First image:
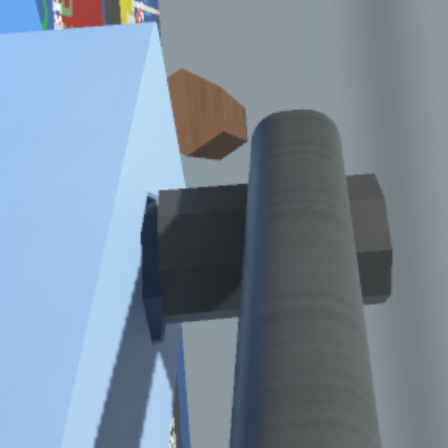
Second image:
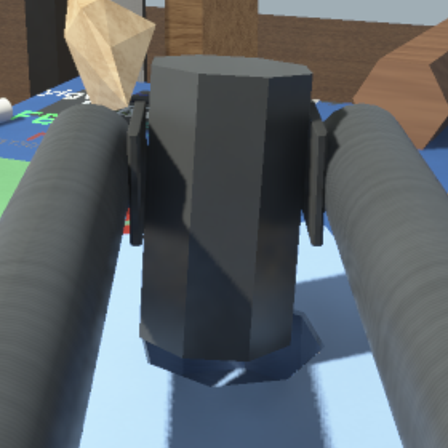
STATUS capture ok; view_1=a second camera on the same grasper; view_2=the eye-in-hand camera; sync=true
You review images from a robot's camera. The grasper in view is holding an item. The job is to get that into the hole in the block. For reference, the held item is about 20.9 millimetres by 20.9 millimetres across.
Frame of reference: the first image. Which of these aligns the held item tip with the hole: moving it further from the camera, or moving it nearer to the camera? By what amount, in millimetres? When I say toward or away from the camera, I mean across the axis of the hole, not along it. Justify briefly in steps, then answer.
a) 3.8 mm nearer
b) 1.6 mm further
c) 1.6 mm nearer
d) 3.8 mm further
The first image: tip at (162, 257), hole at (155, 267)
The second image: tip at (214, 328), hole at (230, 336)
Let g be the gap along the axis, d the offset away from the first image's camera, and s the offset downward in the first image
s ≈ -1.7 mm
In the first image it looks 1.2 mm out along the axis: 0.98 g + 0.18 d = 1.2
In the second image it looks -2.3 mm across the axis (right is positive): 0.52 d + 0.86 s = -2.3
Solving: g = 1.5 mm, d = -1.6 mm
Answer: b
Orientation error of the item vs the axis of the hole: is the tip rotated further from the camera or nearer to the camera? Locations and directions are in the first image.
Nearer
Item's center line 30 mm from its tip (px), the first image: (335, 241)
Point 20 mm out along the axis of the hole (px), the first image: (271, 258)
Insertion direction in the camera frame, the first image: [-1.00, 0.08, 0.01]
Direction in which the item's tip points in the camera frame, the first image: [-0.99, 0.06, -0.11]
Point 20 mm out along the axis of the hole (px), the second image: (231, 206)
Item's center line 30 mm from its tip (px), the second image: (227, 121)
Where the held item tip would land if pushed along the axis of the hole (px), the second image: (214, 338)
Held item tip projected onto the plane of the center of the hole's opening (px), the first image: (153, 257)
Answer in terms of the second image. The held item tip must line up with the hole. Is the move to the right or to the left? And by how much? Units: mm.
Right, 2.3 mm
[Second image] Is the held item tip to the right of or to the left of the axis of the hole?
Left
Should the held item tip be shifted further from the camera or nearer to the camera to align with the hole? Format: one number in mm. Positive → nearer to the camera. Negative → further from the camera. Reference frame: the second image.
-0.5
